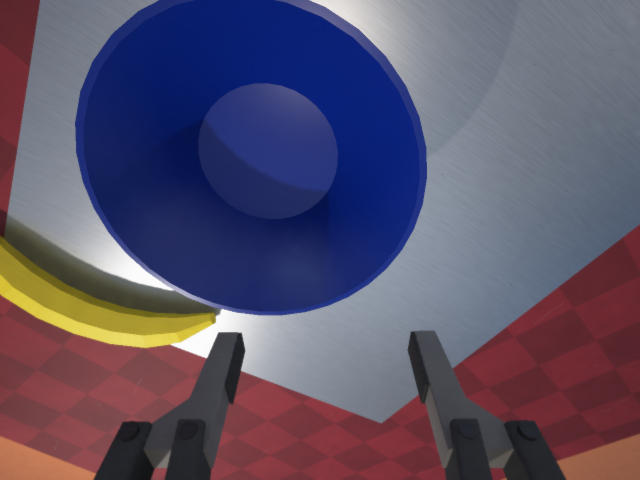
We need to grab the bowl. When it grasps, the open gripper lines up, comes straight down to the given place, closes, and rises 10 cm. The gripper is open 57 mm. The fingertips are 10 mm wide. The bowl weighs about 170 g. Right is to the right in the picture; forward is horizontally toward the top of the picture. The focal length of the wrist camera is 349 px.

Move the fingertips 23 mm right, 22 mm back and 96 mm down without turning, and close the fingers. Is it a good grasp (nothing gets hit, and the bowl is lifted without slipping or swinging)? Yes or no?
No

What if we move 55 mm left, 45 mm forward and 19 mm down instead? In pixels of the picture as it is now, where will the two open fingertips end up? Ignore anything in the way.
[67, 199] and [243, 197]

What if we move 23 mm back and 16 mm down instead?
[257, 349] and [393, 348]

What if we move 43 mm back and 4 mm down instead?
[257, 404] and [392, 404]

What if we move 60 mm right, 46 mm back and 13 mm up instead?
[405, 450] and [555, 450]

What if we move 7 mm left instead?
[224, 341] and [389, 340]

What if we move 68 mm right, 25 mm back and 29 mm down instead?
[411, 330] and [538, 329]

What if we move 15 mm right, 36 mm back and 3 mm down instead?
[292, 395] and [432, 395]
